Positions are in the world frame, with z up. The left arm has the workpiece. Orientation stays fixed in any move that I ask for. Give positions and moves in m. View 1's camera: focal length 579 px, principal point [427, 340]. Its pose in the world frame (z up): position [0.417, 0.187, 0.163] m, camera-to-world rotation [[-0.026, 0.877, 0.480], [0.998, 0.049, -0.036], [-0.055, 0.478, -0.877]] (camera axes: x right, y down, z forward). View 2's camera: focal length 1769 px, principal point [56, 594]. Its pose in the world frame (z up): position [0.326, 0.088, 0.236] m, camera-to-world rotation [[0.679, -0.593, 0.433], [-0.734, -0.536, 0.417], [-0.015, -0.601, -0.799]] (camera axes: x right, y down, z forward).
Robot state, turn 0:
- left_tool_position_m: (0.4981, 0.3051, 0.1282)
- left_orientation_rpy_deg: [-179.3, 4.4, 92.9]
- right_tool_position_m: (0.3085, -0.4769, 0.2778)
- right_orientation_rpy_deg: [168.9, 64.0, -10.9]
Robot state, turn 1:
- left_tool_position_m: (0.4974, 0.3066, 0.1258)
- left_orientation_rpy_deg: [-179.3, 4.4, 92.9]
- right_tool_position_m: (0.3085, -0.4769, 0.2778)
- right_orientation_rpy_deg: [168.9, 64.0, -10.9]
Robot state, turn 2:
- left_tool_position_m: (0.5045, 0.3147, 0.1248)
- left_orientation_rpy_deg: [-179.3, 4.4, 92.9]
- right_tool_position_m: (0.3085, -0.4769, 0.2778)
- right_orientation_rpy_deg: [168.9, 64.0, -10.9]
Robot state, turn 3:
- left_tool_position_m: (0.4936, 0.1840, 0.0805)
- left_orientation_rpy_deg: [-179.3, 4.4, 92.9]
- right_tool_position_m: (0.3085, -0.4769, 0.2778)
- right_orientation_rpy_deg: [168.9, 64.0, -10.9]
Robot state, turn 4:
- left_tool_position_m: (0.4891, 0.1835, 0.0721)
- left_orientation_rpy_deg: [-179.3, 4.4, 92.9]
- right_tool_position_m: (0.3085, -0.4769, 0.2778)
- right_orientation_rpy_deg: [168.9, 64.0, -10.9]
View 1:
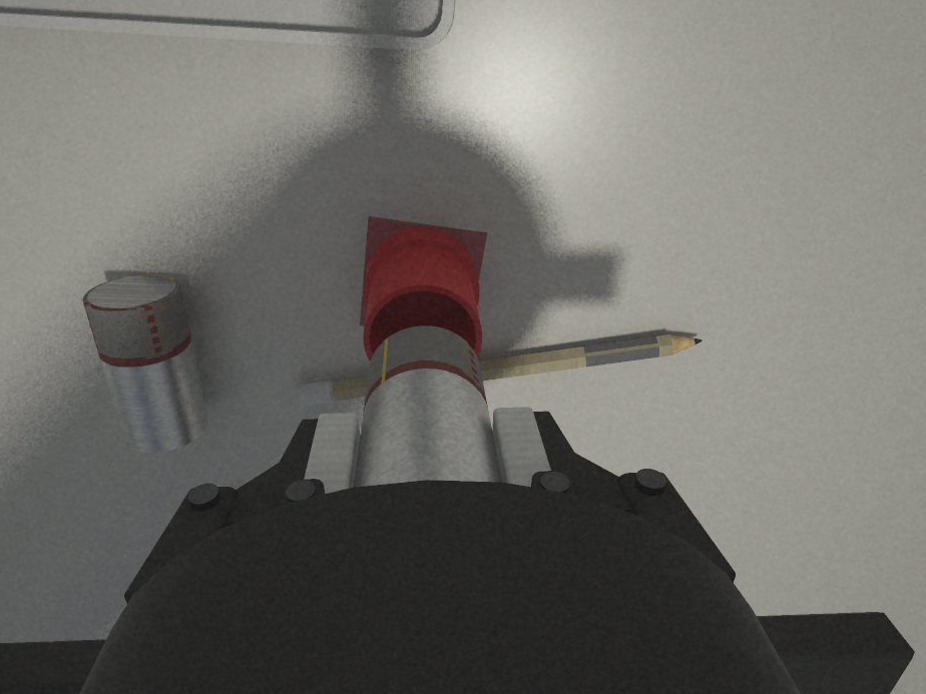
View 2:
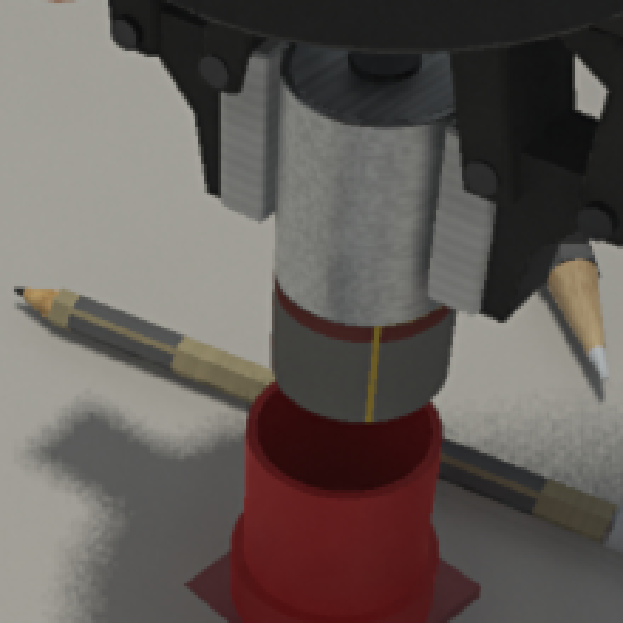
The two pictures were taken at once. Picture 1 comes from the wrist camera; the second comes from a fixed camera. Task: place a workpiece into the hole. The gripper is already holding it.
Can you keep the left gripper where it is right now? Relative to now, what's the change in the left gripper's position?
(0.0000, 0.0000, 0.0000)
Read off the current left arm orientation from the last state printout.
[-179.3, 4.4, 92.9]
